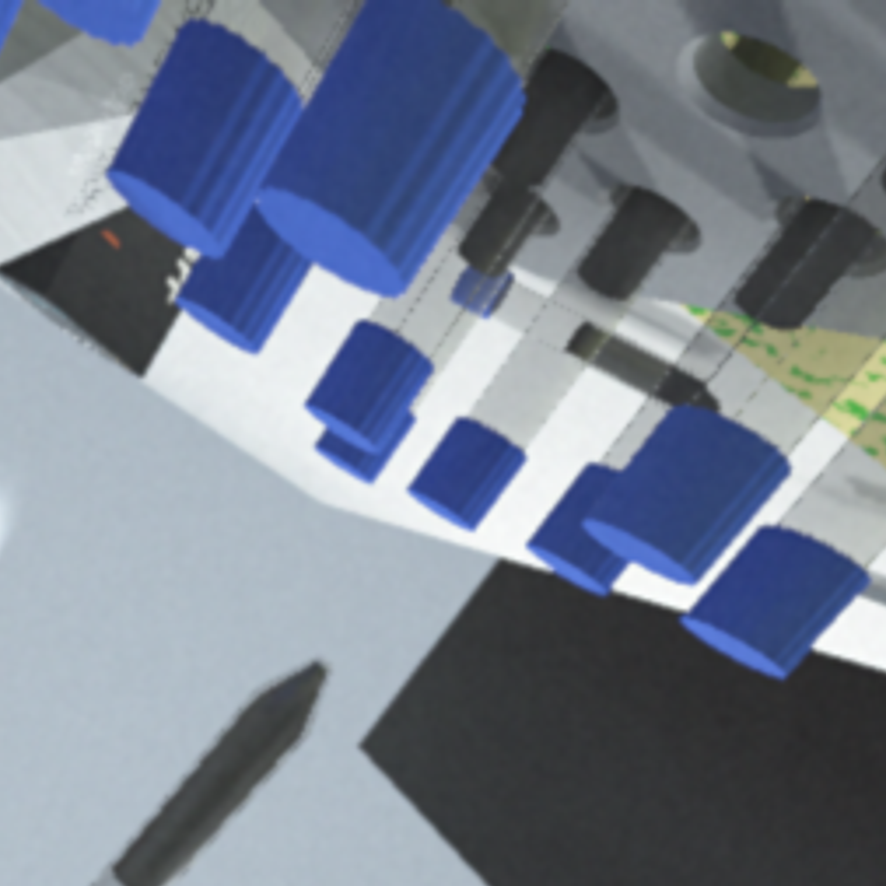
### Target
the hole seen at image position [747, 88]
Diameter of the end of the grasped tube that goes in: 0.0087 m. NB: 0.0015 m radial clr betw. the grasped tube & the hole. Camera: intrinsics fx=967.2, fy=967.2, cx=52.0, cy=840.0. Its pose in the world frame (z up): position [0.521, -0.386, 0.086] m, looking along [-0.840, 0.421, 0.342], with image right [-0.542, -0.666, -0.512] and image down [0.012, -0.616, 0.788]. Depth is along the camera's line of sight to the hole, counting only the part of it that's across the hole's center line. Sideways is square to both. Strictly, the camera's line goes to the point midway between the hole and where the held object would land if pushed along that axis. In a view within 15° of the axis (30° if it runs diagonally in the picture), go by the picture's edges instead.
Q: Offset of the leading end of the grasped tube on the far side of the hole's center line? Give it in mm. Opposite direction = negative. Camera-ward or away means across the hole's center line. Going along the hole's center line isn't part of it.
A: 8.8
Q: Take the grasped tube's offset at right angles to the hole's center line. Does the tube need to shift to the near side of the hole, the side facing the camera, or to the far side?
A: near
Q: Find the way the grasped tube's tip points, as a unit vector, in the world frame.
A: [0.03, -0.11, -0.99]
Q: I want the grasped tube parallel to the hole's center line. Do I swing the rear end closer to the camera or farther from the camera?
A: closer
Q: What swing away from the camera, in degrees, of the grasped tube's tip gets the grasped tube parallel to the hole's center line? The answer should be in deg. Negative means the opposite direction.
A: 4
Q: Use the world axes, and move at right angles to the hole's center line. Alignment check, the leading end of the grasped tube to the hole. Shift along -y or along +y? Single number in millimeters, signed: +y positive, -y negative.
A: -3.7
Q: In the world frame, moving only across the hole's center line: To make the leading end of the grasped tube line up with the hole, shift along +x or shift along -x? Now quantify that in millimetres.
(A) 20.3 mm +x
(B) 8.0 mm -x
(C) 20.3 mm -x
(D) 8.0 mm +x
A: D
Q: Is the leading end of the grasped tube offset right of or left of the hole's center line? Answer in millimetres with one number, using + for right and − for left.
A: -0.9
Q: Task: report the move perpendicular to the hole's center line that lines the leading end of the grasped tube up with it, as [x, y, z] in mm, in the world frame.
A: [8.0, -3.7, 0.0]
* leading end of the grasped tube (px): [326, 661]
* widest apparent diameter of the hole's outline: 134 px
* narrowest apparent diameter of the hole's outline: 82 px
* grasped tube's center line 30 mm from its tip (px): [172, 839]
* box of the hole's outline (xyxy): [686, 40, 812, 132]
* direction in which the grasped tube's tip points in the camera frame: [0.57, -0.71, -0.41]
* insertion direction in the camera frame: [0.51, -0.79, -0.34]
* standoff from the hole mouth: 61.5 mm
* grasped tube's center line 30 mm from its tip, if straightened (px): [186, 856]
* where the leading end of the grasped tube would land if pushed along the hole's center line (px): [706, 129]
